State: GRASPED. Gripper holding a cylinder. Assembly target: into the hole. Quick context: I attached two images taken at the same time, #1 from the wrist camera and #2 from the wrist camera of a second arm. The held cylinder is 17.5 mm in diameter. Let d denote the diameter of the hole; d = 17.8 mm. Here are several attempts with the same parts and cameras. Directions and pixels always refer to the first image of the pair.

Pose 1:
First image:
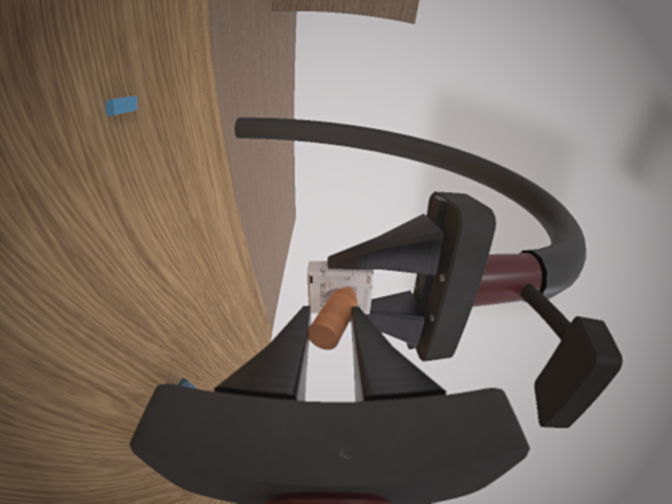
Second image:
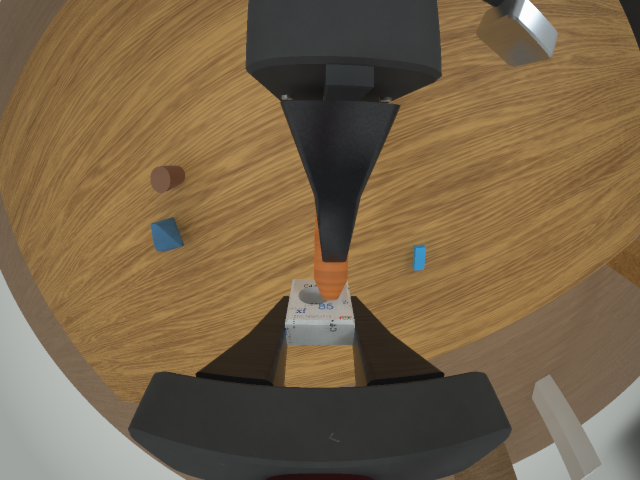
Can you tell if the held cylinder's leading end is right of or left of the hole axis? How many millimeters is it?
right, 8.3 mm
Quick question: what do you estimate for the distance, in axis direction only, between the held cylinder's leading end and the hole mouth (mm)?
3.3 mm

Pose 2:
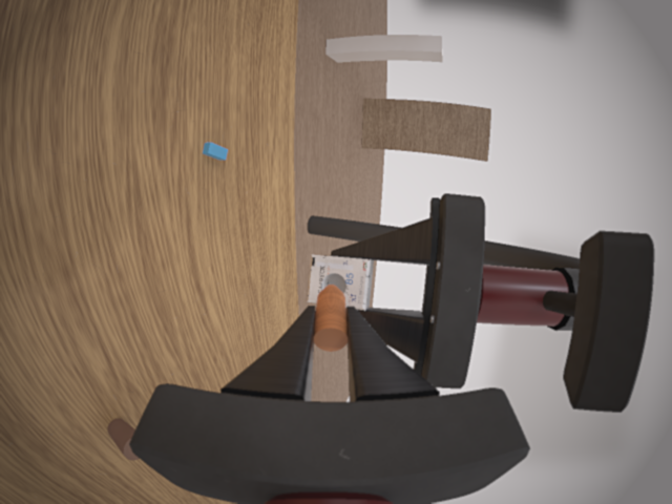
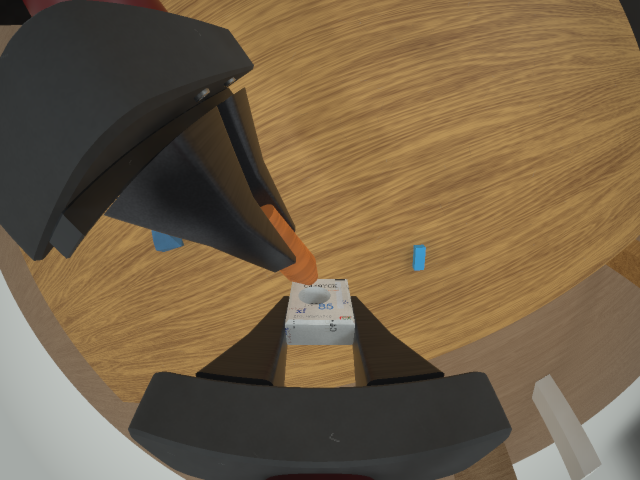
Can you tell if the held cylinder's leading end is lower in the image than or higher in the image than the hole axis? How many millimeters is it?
lower, 2.1 mm
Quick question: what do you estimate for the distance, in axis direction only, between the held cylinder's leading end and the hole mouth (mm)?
12.0 mm

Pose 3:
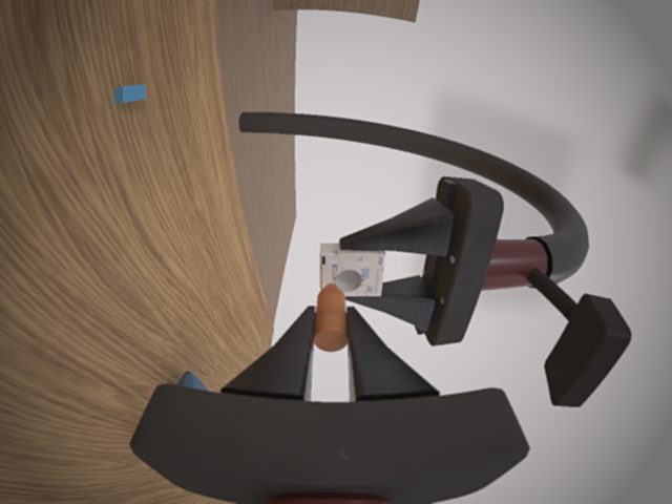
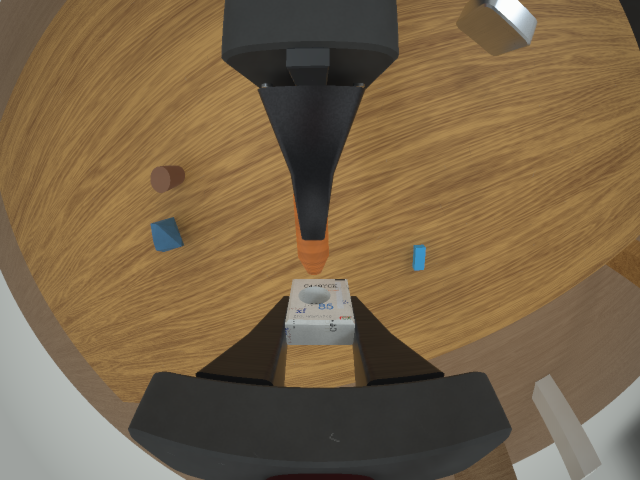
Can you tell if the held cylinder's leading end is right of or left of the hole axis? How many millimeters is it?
left, 11.6 mm
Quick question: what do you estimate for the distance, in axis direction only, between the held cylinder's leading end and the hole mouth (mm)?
8.7 mm

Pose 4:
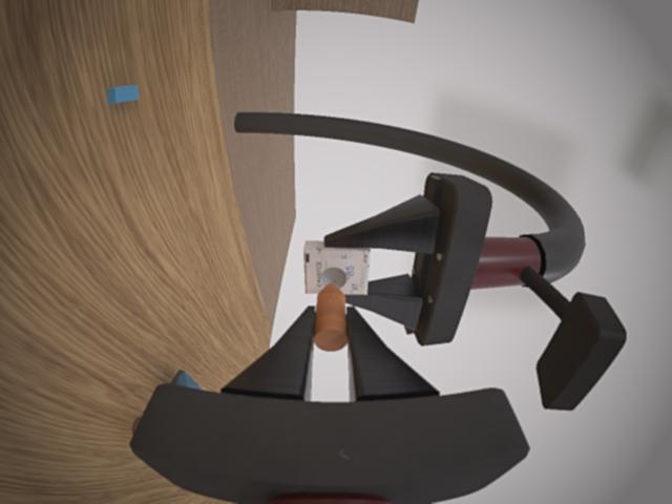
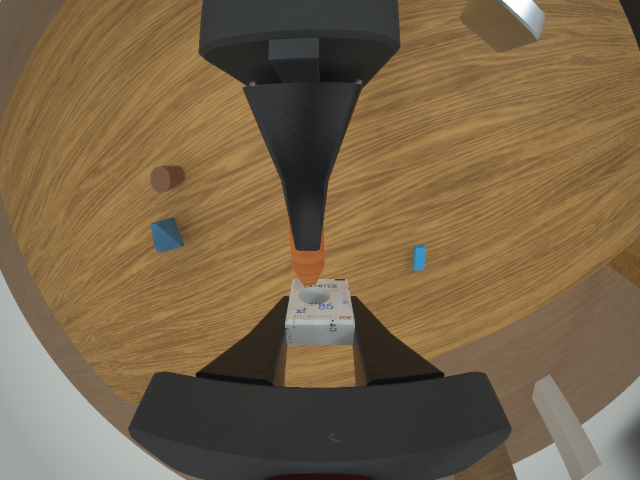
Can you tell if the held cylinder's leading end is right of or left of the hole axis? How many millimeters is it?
left, 1.6 mm
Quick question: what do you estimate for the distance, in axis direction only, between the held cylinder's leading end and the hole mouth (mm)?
7.6 mm
